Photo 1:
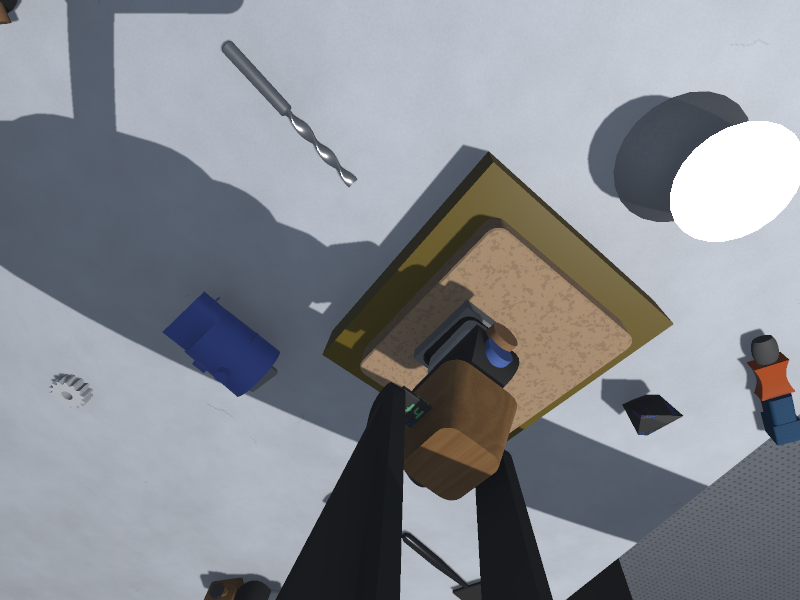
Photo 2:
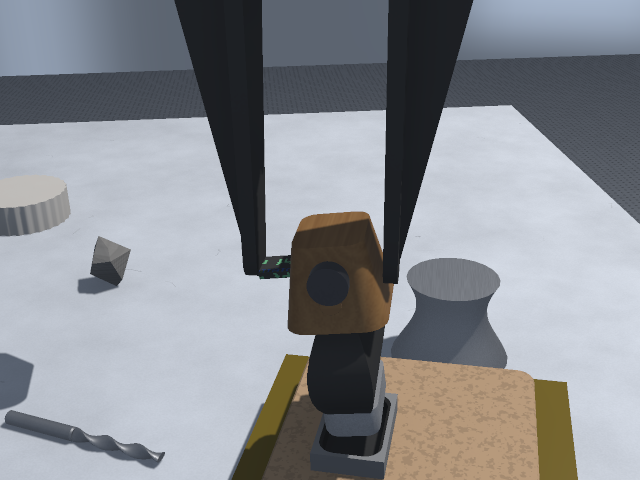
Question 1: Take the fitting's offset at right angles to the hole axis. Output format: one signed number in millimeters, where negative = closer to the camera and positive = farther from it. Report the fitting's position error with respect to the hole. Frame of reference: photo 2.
2

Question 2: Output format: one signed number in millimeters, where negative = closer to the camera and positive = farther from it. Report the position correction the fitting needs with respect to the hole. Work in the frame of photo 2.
-2

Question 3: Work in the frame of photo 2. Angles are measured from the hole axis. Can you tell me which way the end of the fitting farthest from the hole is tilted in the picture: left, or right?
Left

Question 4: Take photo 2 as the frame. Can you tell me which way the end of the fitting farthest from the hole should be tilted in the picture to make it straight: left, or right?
Right

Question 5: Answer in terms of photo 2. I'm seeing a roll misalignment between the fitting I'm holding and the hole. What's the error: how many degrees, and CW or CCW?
3.0° CCW
